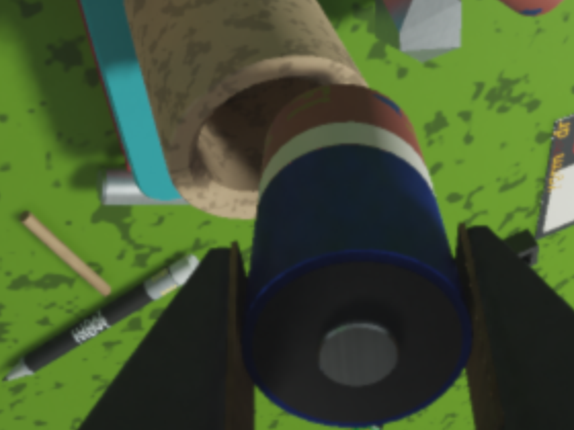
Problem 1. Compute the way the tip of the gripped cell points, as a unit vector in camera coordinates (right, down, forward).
[-0.02, -0.50, 0.87]
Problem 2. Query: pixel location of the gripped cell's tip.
(341, 155)
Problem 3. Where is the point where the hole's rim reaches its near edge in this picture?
(249, 95)
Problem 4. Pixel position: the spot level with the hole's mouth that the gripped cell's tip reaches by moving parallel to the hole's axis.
(325, 123)
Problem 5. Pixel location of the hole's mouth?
(275, 146)
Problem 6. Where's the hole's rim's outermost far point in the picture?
(297, 189)
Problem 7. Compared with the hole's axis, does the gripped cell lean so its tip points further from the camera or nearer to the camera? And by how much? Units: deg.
further, 25.9°
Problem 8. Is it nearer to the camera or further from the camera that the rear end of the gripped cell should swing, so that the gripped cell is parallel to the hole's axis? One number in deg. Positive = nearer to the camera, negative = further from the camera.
-25.9
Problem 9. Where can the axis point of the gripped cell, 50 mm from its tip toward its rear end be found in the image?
(357, 349)
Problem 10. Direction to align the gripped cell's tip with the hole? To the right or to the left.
left
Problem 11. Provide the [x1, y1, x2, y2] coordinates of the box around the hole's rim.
[199, 85, 347, 199]
